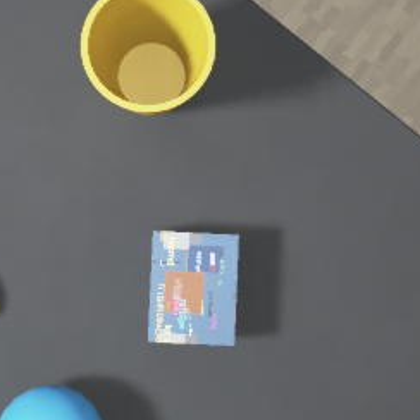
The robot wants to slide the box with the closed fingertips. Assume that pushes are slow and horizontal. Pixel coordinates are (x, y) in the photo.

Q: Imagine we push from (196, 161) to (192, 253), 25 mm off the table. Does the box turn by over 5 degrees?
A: No
